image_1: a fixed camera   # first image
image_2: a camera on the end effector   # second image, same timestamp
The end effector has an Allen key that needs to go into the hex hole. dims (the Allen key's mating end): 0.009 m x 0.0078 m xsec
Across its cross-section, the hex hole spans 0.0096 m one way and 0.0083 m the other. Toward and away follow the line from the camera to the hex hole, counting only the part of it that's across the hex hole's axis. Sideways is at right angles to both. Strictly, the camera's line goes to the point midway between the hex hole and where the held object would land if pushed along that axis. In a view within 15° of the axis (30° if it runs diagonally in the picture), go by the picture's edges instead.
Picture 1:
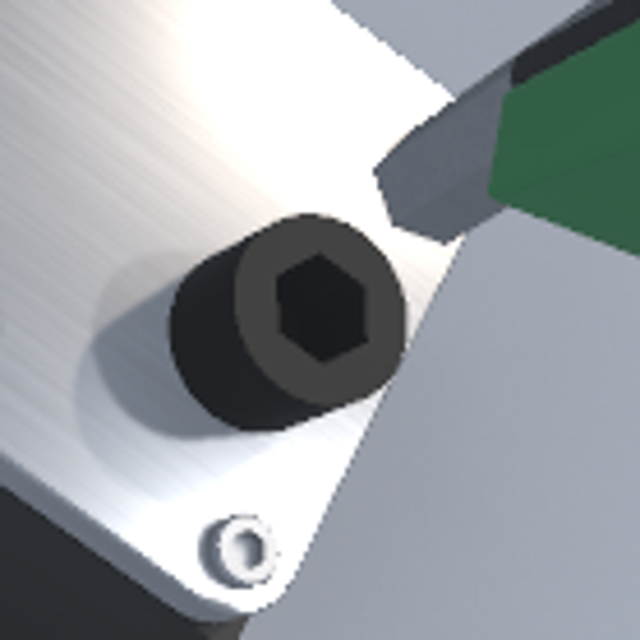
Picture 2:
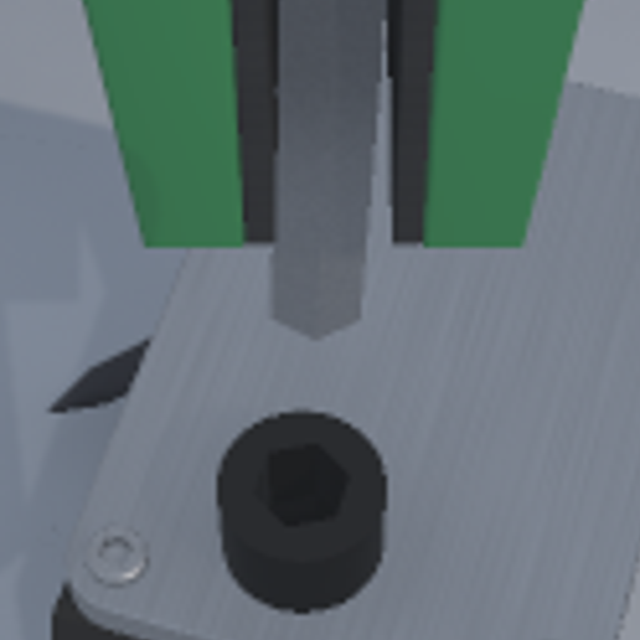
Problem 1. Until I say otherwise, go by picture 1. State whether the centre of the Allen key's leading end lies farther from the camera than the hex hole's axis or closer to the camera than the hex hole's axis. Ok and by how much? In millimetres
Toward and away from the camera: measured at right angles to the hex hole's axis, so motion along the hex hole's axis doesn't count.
Closer, 3.2 mm
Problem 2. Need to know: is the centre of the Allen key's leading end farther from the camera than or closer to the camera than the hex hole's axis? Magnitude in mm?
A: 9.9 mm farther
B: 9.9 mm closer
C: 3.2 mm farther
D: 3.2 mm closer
D
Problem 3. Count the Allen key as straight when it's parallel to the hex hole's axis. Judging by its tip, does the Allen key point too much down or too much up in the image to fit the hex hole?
down
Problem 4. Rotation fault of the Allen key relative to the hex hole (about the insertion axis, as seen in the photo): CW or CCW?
CCW
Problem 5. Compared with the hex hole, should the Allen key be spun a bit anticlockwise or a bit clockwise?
clockwise
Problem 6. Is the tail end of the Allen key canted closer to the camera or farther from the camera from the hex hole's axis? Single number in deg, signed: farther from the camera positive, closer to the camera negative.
-1
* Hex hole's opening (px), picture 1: [322, 308]
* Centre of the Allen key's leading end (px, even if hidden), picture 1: [422, 191]
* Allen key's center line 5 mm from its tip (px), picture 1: [457, 168]
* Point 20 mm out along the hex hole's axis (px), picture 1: [456, 246]
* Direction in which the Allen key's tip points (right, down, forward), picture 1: [-0.26, 0.31, 0.91]
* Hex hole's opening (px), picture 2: [301, 484]
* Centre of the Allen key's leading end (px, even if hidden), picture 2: [315, 302]
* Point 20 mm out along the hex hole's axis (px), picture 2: [298, 378]
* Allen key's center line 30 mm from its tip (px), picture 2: [328, 73]
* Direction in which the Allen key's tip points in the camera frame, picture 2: [-0.03, 0.63, 0.77]
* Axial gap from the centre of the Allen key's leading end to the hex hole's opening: 23.6 mm
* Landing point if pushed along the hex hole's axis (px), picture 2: [317, 433]
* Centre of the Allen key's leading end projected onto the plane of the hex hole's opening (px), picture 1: [266, 270]
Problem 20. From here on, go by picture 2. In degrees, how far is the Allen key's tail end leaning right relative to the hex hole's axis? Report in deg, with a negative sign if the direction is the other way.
2
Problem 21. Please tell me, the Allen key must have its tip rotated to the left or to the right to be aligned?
To the right.
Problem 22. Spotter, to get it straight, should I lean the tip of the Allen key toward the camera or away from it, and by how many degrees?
Away from the camera, 3°
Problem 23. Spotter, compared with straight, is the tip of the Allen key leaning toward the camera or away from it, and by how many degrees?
Toward the camera, 3°
